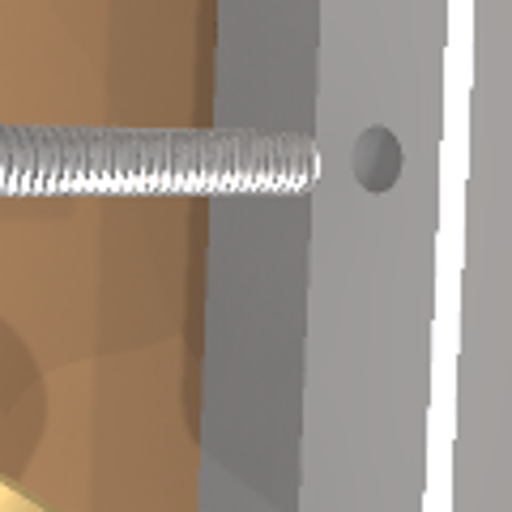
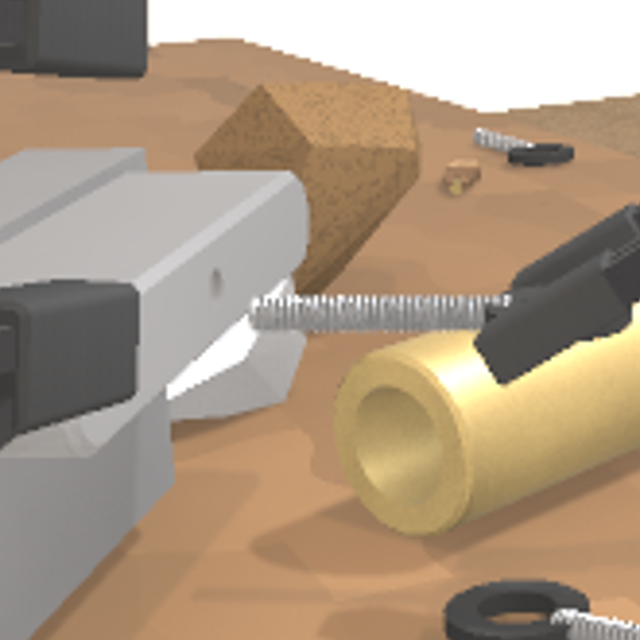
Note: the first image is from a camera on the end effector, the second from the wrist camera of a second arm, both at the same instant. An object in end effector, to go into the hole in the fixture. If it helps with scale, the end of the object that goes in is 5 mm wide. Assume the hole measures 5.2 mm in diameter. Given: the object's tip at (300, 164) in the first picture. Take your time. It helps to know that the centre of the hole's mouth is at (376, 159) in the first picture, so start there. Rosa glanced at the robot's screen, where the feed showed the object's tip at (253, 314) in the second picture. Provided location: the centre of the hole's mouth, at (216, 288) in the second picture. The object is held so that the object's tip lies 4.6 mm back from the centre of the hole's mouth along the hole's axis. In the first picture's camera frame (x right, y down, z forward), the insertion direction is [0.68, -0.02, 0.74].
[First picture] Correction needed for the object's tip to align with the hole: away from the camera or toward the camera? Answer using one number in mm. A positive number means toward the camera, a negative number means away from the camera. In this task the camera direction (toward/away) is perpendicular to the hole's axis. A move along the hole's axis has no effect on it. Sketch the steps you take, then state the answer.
The first picture: tip at (300, 164), hole at (376, 159)
The second picture: tip at (253, 314), hole at (216, 288)
Let g be the gap along the axis, d the offset away from the first picture's camera, and s the offset downward in the first picture
s ≈ 0.5 mm
In the first picture it looks 5.8 mm out along the axis: 0.66 g + 0.75 d = 5.8
In the second picture it looks 4.8 mm out along the axis: 0.95 g + 0.09 d + 0.29 s = 4.8
Solving: g = 4.5 mm, d = 3.7 mm
Answer: +3.7
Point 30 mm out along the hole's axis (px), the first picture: (79, 154)
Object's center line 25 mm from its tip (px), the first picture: (49, 161)
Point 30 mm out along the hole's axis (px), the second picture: (438, 287)
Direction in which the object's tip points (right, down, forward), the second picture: [-0.98, 0.01, 0.18]
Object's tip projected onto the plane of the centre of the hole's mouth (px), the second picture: (220, 314)
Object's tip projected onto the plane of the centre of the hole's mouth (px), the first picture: (340, 164)
